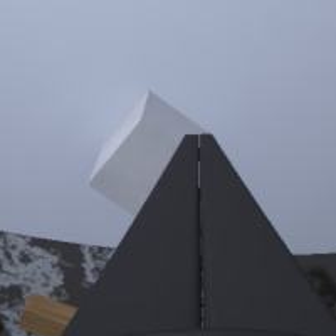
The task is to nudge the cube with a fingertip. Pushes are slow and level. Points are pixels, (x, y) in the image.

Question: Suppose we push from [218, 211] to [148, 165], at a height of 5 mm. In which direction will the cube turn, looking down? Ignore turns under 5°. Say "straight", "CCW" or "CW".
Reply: CW
